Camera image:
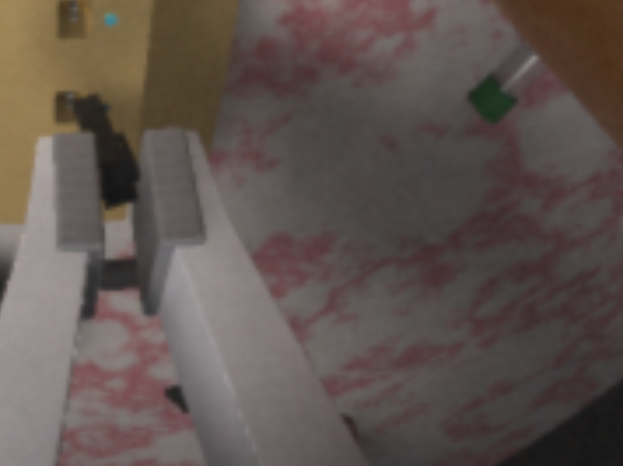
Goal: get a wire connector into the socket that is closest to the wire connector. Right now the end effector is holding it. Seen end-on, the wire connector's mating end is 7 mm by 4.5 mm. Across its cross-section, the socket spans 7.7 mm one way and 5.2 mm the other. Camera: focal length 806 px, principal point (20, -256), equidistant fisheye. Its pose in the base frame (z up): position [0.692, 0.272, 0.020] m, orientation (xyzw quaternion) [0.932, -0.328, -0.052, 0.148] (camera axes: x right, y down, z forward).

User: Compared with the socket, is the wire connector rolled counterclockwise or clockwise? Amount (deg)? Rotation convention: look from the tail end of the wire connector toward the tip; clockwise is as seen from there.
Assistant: Unclear from this view: somewhere between 6 deg counterclockwise and 34 deg counterclockwise. I'd look again from closer, or from another side.
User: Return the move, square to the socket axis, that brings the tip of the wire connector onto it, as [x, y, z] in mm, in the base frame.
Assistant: [-2.6, 1.1, 0.0]
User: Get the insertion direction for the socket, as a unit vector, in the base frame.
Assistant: [0.00, 0.00, -1.00]
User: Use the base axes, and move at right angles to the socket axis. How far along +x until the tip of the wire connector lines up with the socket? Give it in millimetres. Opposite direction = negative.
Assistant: -3
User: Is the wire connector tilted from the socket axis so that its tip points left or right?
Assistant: left
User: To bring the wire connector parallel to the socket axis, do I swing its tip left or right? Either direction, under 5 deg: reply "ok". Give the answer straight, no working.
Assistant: right
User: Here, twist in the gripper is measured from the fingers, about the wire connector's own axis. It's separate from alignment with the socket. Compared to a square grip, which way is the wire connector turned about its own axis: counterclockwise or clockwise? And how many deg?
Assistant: Hard to tell from this view: probably between 4 deg counterclockwise and 32 deg counterclockwise. A closer look or another angle would help.
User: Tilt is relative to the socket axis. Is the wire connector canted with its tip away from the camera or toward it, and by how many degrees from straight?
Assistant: Tip away from the camera, 11°
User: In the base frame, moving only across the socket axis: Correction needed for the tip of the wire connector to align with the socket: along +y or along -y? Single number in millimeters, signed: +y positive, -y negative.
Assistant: 1
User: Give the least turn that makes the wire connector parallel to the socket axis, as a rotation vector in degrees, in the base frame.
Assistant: [4, -13, 0]
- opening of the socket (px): (70, 107)
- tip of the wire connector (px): (88, 112)
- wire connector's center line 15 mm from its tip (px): (109, 165)
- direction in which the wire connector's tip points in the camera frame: [-0.13, -0.11, 0.99]
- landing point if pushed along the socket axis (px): (87, 103)
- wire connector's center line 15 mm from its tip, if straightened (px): (95, 181)
